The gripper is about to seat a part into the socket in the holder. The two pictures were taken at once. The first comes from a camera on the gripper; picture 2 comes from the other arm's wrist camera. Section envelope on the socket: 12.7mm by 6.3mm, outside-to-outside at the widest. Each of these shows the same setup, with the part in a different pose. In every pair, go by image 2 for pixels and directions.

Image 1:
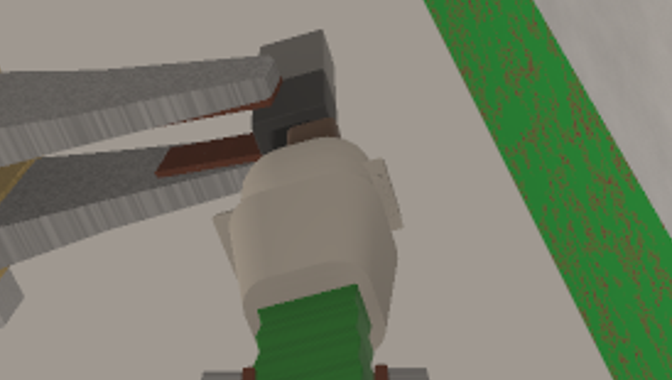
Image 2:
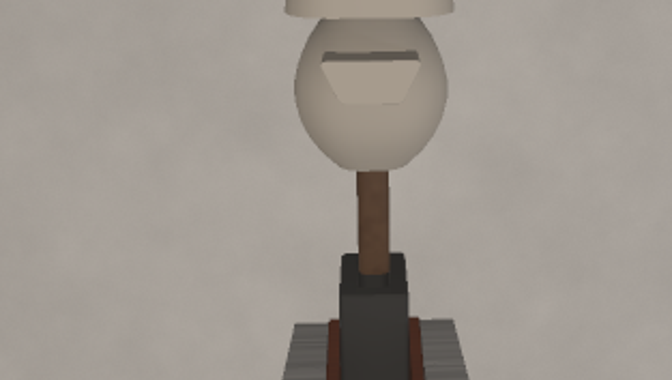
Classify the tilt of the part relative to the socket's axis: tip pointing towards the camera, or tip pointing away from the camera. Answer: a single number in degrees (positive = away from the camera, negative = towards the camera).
0

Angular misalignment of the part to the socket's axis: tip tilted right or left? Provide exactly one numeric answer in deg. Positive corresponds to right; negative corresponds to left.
0
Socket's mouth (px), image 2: [373, 272]
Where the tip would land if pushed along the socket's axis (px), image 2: [374, 261]
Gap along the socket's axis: 0 mm

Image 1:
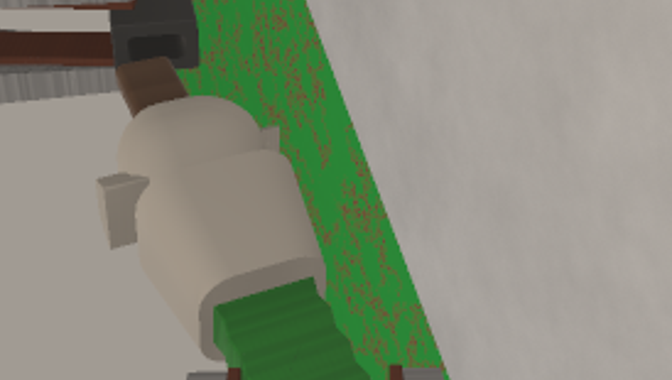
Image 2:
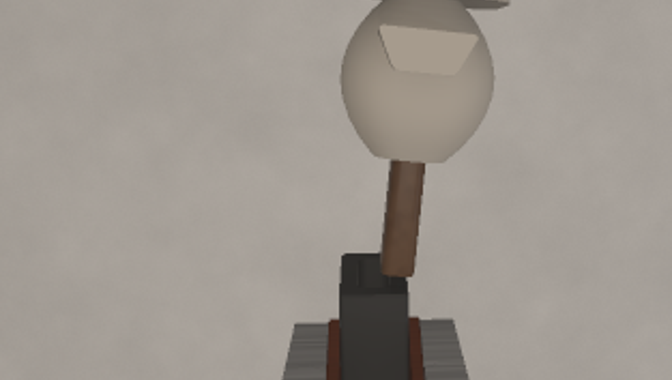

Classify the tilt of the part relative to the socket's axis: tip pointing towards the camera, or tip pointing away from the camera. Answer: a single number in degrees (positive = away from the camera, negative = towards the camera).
-12

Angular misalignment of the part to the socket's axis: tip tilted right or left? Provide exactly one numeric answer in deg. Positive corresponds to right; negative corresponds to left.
-7
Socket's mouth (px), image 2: [373, 272]
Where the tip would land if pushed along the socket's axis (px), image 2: [396, 280]
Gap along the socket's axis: 2 mm
